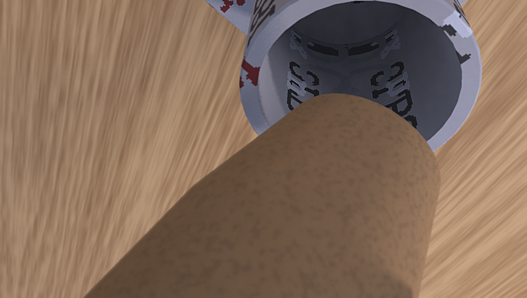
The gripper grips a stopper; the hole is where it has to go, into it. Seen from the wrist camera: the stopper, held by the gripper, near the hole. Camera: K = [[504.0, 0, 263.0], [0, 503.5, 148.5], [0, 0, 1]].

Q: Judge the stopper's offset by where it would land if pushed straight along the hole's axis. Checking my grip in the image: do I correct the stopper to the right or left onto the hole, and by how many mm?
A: Right, 0.7 mm
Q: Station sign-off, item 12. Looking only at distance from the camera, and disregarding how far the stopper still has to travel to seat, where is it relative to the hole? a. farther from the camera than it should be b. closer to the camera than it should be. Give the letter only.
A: a
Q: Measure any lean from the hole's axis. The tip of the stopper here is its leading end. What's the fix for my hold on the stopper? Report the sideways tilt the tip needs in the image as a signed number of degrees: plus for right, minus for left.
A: -28°
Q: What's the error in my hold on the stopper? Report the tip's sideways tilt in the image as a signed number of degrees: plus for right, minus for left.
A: 28°
